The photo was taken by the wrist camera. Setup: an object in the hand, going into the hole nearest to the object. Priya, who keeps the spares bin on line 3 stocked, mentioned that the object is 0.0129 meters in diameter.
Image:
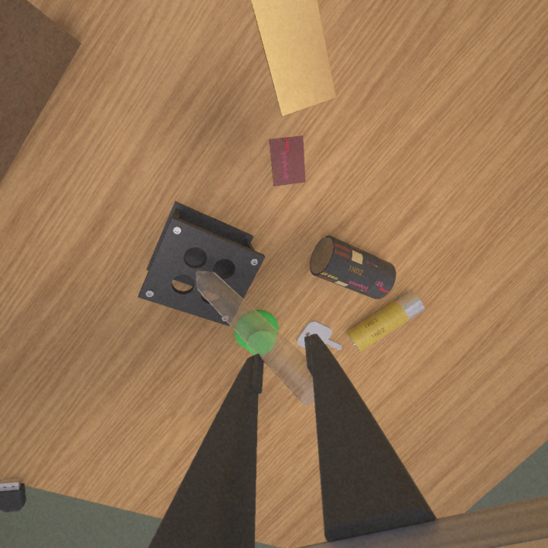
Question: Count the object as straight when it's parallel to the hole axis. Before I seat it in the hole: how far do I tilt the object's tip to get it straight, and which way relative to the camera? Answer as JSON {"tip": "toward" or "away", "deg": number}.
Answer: {"tip": "away", "deg": 6}
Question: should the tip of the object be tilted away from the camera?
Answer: yes
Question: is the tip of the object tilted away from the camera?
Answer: no
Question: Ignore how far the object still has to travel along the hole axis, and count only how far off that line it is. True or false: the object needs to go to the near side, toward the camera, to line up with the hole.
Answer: True
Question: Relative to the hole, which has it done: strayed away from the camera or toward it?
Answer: away
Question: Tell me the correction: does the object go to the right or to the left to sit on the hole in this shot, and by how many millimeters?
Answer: To the left, 1.3 millimeters
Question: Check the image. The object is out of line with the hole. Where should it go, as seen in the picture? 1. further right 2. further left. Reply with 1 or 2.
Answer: 2
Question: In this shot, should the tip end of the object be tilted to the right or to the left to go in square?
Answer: It should be tilted to the right.
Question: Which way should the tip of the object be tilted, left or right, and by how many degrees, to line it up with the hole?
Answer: Right, 23 degrees
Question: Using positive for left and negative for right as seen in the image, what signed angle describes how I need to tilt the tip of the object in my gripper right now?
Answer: -23°
